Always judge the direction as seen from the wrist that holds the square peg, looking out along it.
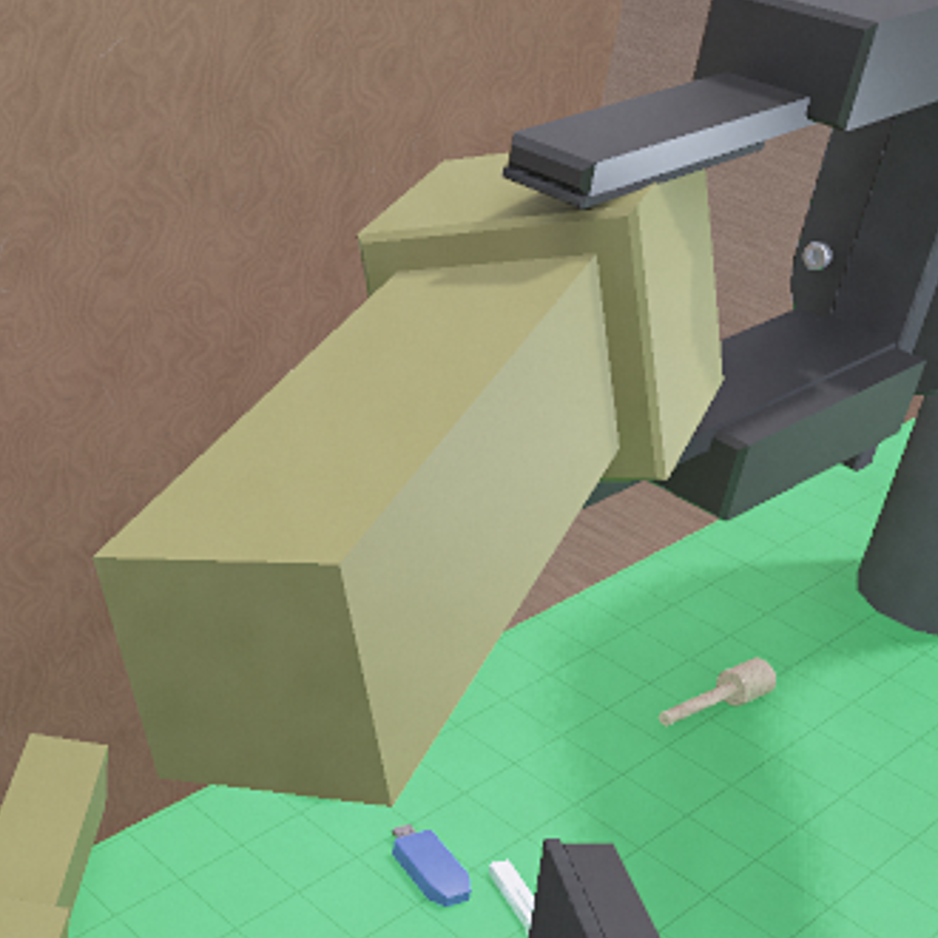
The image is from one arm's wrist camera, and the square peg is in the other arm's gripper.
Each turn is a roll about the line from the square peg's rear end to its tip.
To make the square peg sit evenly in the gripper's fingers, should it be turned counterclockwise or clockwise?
counterclockwise
